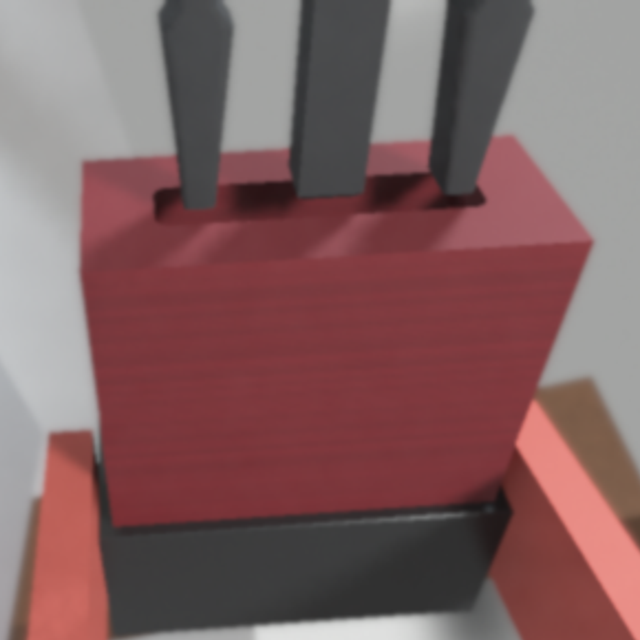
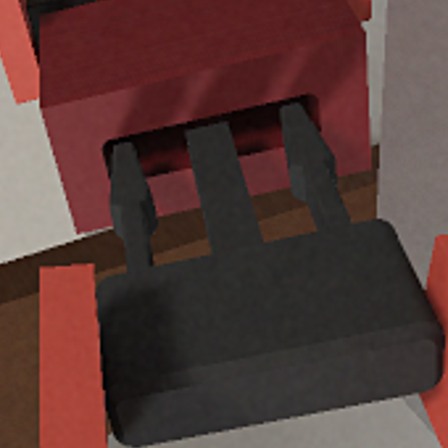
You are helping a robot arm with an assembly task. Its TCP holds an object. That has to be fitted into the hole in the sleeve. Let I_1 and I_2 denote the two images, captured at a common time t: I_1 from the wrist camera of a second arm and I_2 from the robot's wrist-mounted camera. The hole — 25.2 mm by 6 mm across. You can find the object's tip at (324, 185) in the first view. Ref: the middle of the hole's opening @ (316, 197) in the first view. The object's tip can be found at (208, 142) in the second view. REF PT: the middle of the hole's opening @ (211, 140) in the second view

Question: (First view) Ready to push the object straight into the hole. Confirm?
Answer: Yes. It's lined up and straight, so push it straight in.
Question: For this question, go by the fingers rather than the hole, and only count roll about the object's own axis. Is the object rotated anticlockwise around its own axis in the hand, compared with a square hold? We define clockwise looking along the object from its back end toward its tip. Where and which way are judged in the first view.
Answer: Yes
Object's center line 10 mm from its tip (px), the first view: (340, 39)
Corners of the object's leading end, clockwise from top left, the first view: (179, 179), (456, 162), (475, 192), (183, 210)
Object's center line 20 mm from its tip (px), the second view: (234, 240)
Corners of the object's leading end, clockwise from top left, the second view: (112, 145), (300, 102), (304, 140), (121, 181)
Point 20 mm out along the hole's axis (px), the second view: (237, 236)
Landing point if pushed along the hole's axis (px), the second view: (207, 138)
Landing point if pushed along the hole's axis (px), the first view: (322, 198)
